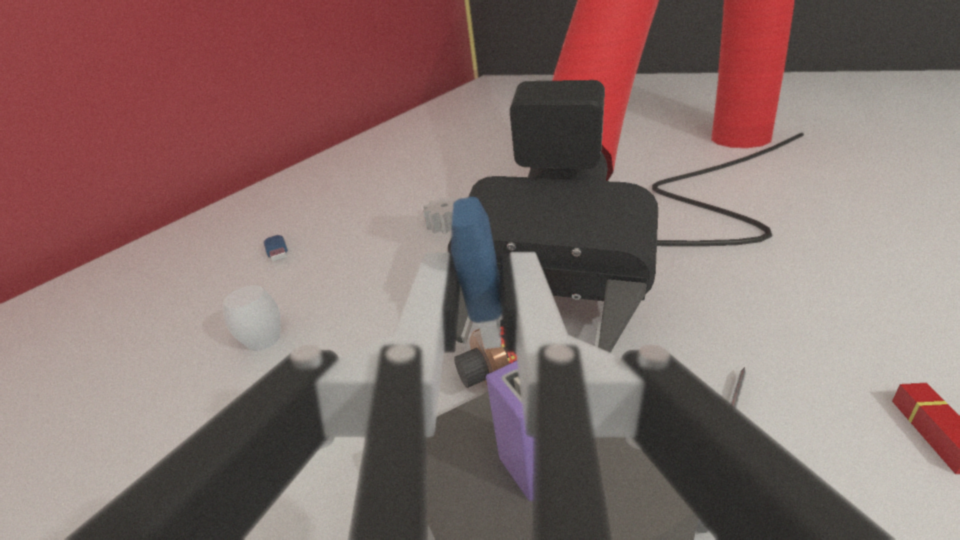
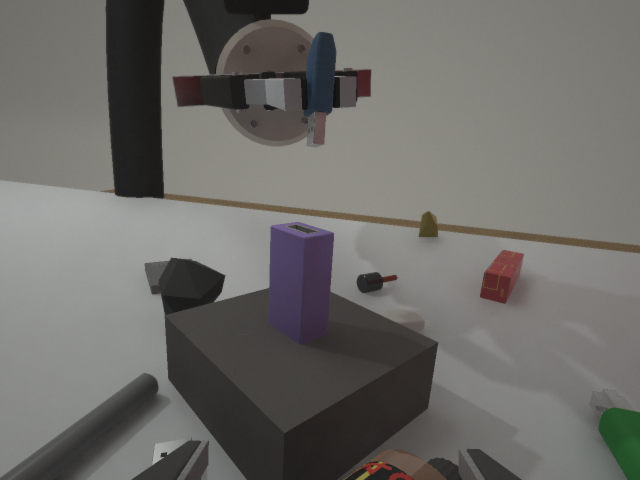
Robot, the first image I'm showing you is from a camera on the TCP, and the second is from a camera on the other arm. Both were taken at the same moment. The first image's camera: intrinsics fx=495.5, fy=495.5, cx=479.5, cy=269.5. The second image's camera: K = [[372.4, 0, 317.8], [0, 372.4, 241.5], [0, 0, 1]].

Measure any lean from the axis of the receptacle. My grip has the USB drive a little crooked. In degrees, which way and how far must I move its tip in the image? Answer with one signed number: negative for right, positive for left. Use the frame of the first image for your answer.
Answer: 3°
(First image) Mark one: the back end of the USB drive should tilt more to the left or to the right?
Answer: right
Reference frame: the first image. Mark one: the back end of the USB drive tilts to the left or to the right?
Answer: left
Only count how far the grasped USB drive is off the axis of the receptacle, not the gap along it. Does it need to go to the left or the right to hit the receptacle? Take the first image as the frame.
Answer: right
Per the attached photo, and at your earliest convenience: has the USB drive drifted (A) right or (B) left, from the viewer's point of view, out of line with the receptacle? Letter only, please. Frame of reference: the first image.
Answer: B
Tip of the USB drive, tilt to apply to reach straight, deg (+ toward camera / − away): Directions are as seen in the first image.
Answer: 6°
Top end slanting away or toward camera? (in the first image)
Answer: toward
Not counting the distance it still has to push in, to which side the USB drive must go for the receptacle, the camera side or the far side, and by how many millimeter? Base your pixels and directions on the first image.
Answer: To the far side, 9.5 mm.
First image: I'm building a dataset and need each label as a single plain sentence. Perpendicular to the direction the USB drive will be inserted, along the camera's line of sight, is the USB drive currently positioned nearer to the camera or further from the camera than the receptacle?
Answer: It is positioned nearer to the camera.
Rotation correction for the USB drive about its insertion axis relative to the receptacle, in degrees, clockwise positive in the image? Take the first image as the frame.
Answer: -29
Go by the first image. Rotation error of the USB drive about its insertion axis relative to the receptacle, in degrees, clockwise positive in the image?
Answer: +29
